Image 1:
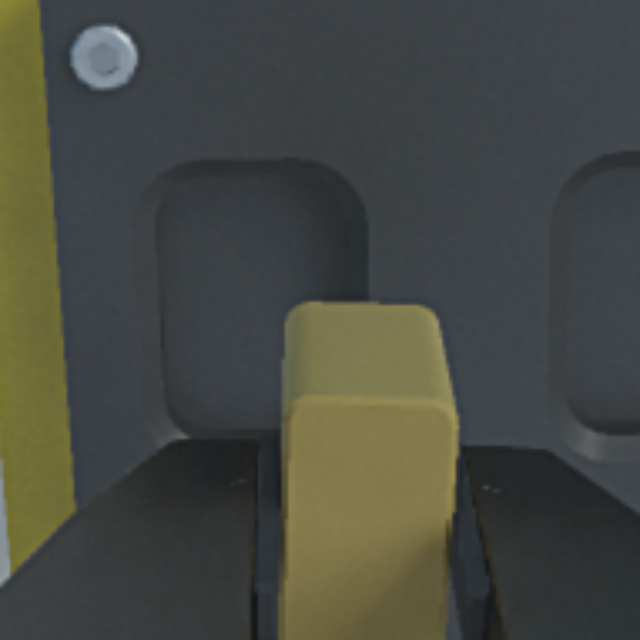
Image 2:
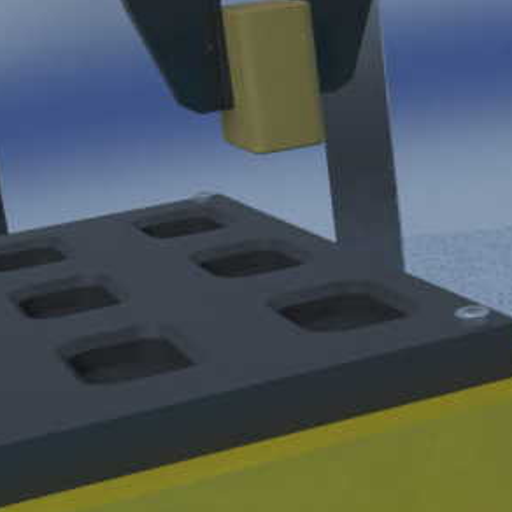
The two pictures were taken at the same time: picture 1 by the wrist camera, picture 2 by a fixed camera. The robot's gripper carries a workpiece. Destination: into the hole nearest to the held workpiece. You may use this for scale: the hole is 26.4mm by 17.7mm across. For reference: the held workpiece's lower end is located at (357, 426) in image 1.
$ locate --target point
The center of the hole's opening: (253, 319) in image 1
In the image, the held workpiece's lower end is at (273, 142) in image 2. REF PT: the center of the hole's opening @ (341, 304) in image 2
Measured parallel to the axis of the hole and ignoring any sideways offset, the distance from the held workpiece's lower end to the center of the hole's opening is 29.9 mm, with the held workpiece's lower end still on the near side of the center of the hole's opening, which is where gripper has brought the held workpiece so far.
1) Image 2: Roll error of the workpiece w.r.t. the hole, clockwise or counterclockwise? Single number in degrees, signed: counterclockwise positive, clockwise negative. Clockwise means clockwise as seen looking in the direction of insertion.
-3
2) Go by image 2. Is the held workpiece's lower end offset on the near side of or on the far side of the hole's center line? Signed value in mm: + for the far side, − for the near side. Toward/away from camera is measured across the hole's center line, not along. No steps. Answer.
-3.5
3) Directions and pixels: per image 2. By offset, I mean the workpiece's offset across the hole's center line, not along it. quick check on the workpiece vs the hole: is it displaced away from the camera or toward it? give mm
toward the camera, 3.5 mm
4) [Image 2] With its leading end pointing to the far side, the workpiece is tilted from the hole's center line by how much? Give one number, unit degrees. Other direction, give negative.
0
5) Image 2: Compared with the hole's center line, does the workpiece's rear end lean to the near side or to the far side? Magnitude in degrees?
0°
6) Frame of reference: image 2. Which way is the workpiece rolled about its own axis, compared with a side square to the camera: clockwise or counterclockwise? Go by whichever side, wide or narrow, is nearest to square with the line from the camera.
Counterclockwise
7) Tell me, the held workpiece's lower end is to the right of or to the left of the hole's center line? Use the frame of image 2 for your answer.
Left
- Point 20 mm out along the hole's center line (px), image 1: (248, 391)
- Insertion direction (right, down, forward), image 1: [-0.03, -0.38, 0.92]
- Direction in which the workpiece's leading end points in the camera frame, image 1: [-0.03, -0.38, 0.92]
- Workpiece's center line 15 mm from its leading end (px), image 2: (261, 50)
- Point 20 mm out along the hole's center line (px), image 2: (328, 191)
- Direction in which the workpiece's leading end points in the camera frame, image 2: [0.12, 0.94, 0.30]
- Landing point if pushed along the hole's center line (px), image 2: (294, 315)
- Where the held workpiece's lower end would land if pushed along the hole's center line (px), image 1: (349, 313)
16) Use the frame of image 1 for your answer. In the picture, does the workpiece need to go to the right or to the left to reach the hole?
It needs to go to the left.
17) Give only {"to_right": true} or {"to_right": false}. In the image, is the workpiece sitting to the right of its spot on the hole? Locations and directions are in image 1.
{"to_right": true}
